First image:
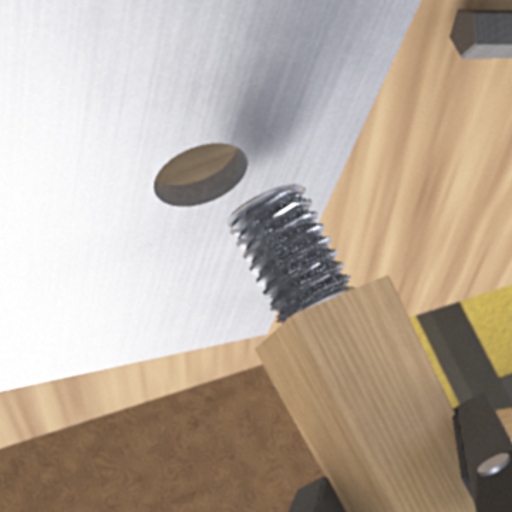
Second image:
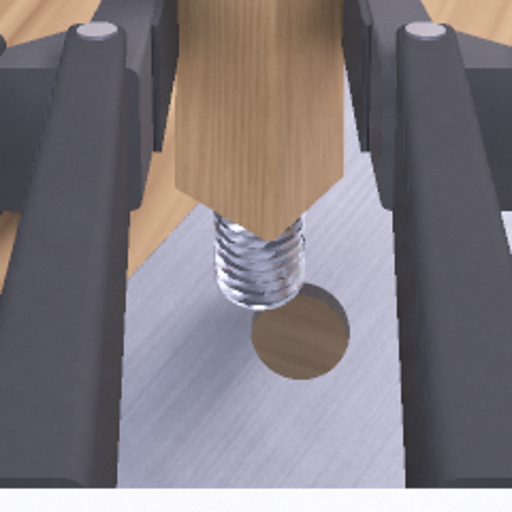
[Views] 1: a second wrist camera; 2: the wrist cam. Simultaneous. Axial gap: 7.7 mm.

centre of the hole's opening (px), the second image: [300, 329]

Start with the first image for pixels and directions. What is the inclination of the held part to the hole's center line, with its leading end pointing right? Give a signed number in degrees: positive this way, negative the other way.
-3
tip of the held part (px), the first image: [264, 203]
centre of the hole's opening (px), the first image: [201, 176]
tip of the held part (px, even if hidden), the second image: [259, 277]
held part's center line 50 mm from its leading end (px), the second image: [260, 40]
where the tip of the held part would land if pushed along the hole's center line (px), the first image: [249, 170]
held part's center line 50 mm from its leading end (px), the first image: [392, 450]
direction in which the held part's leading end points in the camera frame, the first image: [-0.46, -0.89, 0.04]

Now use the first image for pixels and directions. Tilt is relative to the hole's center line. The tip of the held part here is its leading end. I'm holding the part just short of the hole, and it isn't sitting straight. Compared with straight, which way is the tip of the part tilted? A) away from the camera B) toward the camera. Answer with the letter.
B
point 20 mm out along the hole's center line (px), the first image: [241, 267]

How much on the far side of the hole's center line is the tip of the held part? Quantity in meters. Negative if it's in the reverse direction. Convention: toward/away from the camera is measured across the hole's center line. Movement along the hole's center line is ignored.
0.0042

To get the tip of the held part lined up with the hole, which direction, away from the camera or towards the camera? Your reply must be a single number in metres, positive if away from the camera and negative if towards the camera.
-0.0042
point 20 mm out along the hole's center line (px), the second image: [302, 275]
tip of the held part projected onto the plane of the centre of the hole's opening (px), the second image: [259, 297]
